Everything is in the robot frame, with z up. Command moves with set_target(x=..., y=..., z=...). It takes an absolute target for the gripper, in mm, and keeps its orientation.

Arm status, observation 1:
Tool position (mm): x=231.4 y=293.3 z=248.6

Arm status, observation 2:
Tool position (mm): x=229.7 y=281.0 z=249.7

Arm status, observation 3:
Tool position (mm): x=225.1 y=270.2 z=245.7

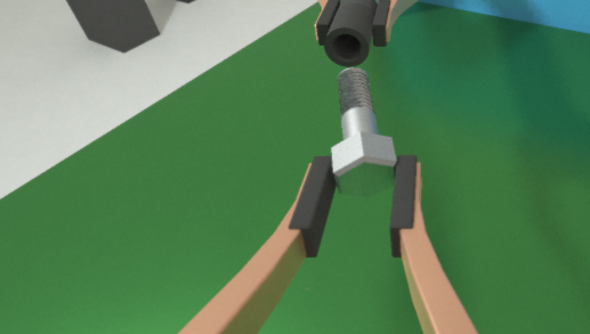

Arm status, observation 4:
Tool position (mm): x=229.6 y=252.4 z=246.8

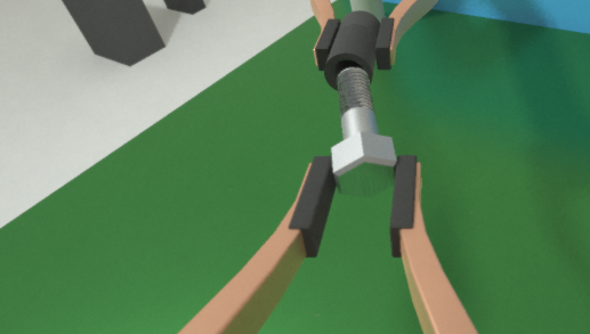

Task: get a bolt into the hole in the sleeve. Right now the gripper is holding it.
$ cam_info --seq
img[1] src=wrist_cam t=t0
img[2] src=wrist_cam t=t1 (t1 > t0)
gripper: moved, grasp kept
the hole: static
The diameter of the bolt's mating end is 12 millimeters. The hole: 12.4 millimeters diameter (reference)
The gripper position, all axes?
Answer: x=229.6 y=252.4 z=246.8
